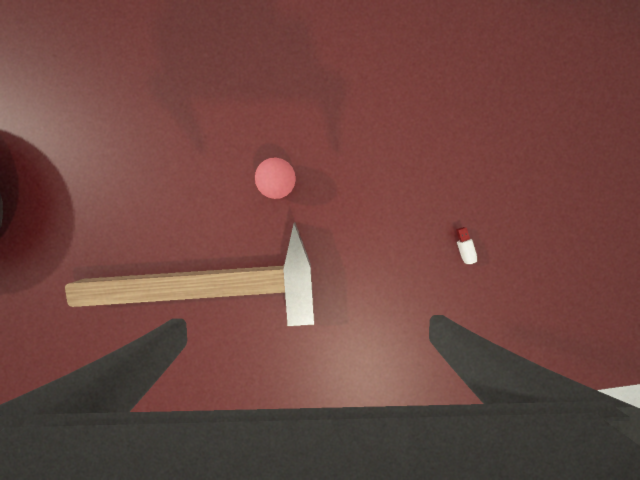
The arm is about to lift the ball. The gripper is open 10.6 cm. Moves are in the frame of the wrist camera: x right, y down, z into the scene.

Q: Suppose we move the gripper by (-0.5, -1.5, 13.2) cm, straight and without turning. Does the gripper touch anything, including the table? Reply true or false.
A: false

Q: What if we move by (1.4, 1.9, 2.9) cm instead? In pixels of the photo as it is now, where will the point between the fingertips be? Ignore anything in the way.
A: (337, 350)

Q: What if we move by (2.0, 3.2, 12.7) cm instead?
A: (338, 324)

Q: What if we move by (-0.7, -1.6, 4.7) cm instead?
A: (300, 280)

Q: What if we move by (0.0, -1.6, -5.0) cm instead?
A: (303, 326)
